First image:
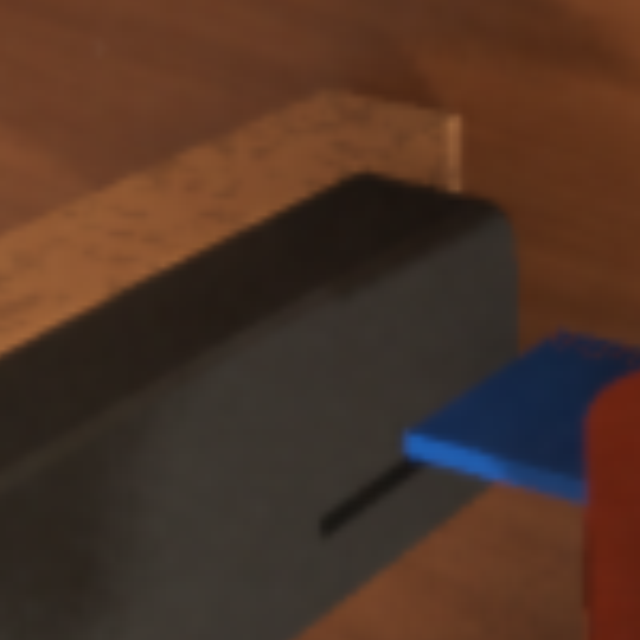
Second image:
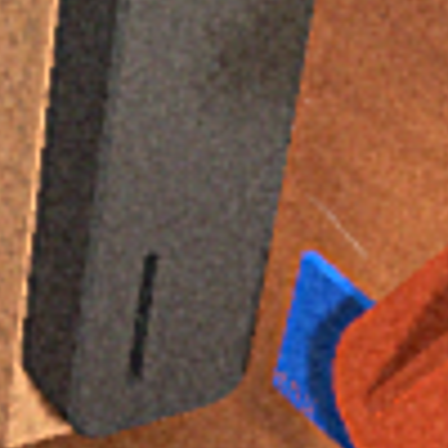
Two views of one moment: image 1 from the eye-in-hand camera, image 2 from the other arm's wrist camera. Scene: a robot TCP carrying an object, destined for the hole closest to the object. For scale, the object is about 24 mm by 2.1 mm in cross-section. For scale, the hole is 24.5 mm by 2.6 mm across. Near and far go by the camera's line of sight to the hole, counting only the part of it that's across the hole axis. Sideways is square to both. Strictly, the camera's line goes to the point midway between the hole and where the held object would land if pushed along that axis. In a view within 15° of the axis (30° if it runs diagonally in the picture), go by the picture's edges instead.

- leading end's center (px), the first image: [485, 388]
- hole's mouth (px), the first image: [399, 473]
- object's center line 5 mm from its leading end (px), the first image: [533, 400]
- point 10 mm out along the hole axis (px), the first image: [481, 502]
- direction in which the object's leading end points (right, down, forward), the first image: [-0.83, -0.20, 0.51]
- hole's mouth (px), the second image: [142, 320]
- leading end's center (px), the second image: [291, 318]
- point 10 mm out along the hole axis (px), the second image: [177, 356]
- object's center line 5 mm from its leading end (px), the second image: [312, 336]
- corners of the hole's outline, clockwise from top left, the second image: [144, 255], [159, 251], [139, 381], [125, 385]
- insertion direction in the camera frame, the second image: [-0.54, -0.49, 0.68]
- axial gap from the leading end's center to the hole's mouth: 14.9 mm
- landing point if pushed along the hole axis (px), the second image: [236, 266]
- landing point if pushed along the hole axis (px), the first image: [353, 347]
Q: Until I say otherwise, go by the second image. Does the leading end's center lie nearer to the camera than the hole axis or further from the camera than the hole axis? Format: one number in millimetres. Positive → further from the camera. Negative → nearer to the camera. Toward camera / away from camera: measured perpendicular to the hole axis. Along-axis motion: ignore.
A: 6.9
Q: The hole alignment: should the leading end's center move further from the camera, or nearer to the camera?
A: nearer
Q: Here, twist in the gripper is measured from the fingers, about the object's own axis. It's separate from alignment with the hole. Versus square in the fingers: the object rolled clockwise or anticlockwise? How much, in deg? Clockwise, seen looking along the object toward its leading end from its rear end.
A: 0 deg
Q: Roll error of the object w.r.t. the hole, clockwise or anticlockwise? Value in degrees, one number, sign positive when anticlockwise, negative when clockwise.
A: -2
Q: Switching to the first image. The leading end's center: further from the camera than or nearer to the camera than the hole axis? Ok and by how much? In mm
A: nearer, 14.2 mm
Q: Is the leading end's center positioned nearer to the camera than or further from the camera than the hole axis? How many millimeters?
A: nearer, 14.2 mm
